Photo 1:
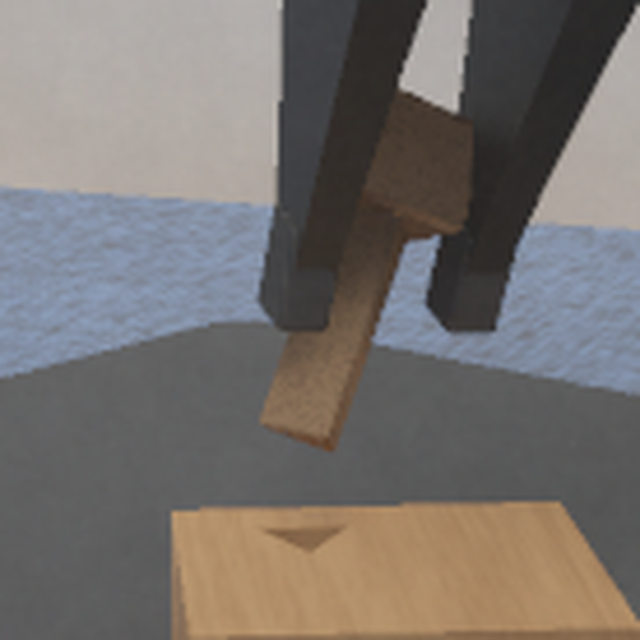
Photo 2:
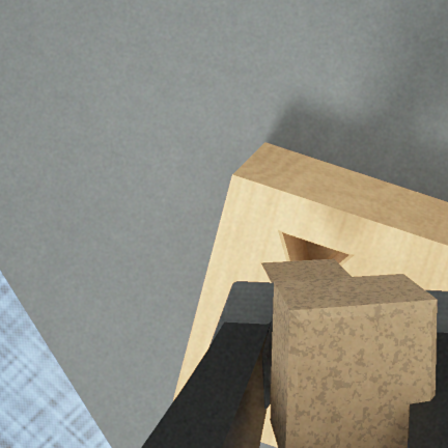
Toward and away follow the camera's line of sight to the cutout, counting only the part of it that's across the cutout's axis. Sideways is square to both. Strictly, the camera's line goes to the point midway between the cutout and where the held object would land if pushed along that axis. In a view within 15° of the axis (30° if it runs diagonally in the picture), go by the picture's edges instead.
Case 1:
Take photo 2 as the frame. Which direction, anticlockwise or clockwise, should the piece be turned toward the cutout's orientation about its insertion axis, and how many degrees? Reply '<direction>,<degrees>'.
clockwise,14.2

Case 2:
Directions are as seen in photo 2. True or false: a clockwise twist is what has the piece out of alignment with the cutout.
False

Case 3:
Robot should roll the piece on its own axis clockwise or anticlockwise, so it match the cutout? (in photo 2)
clockwise

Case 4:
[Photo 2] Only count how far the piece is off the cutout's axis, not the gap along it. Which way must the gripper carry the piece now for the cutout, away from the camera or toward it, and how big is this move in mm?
Away from the camera, 3.3 mm.

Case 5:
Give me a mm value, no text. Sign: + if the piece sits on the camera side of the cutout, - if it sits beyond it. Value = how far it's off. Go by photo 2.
3.3

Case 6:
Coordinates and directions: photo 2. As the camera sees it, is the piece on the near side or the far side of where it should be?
the near side

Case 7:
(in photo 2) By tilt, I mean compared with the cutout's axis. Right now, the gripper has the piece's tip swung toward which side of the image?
Left

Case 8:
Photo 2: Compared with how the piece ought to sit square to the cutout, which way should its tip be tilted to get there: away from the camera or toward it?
Toward it
